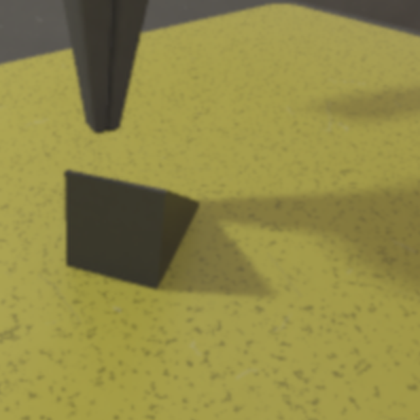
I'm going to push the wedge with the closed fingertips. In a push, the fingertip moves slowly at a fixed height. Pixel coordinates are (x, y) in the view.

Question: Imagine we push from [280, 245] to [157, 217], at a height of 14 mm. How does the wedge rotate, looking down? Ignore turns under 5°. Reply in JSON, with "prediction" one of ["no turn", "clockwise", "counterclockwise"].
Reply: {"prediction": "no turn"}
